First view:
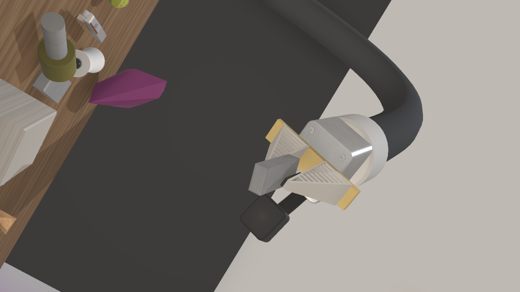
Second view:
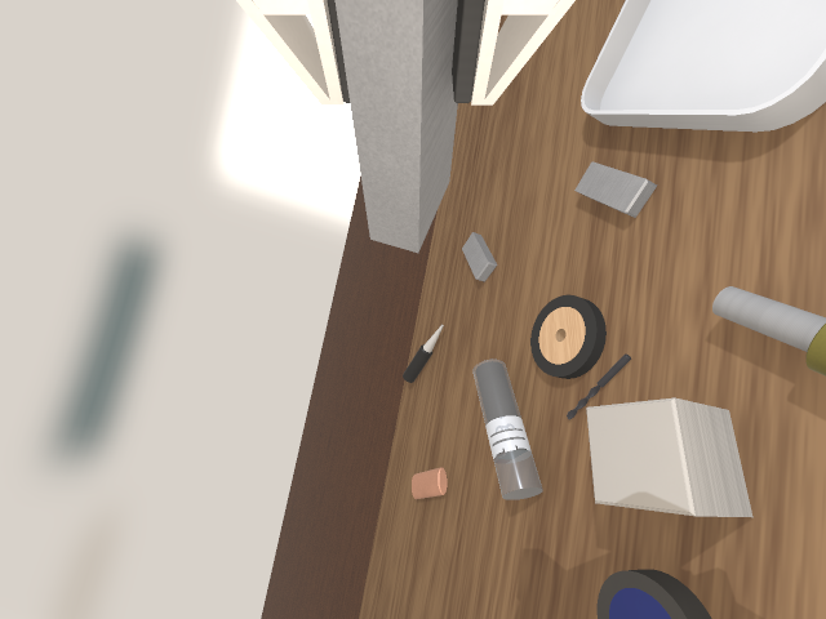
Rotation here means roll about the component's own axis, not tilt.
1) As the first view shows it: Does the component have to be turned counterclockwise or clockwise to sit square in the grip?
Clockwise
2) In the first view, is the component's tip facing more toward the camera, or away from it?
Toward
